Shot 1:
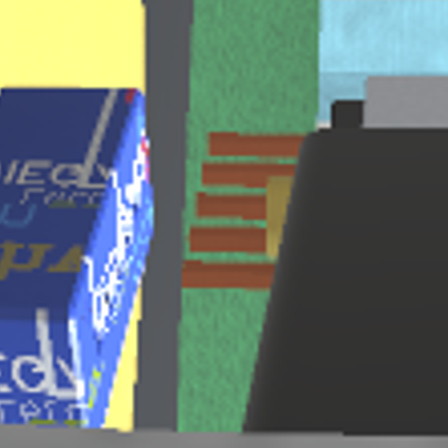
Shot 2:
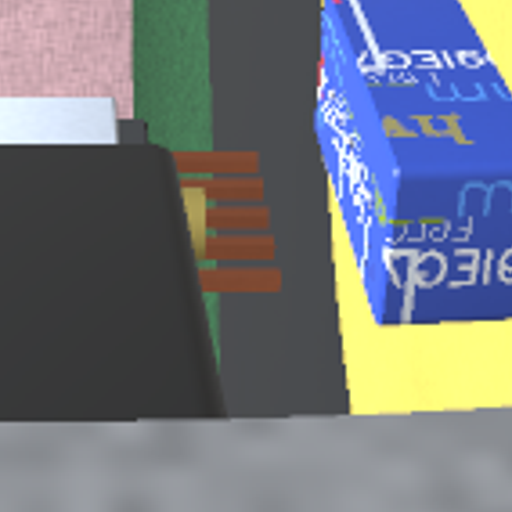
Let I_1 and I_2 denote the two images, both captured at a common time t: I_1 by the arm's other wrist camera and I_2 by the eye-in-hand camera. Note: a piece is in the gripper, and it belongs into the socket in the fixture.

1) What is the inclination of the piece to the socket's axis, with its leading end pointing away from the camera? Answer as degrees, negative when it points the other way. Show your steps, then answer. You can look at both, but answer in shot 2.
If it were straight, the piece would be seen about 82° from end-on
It's seen about 83° from end-on
Its back end leans 83 - 82 = 1° away from the camera, so its leading end points toward the camera
Answer: -1

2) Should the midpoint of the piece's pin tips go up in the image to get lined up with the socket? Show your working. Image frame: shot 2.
Leading end at (267, 218), socket at (349, 146)
Gap along the axis ≈ 7.2 mm
Pushed straight in, it lands at (344, 216)
Its miss has a component of 69.2 px down in the image
Scale that way ≈ 10.87 px/mm
Offset = 69.2 / 10.87 = 6.4 mm
Answer: Yes

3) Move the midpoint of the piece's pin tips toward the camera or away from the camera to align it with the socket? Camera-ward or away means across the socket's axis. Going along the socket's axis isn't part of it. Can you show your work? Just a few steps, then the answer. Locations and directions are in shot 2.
Shot 2: leading end at (267, 218), socket at (349, 146)
Shot 1: leading end at (196, 205), socket at (118, 264)
Let g be the gap along the axis, d the offset away from shot 2's camera, and s the offset downward in shot 2
s ≈ 6.4 mm
In shot 2 it looks 7.5 mm out along the axis: 0.98 g + 0.18 d = 7.5
In shot 1 it looks -5.0 mm across the axis (down is positive): -0.91 d - 0.42 s = -5.0
Solving: g = 7.2 mm, d = 2.5 mm
Answer: Toward
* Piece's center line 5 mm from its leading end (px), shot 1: (257, 206)
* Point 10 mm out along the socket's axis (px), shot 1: (236, 267)
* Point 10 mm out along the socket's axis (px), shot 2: (239, 148)
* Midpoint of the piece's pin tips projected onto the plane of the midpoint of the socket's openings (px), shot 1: (109, 203)

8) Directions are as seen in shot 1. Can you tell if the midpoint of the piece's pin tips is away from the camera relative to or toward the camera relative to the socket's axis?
Toward
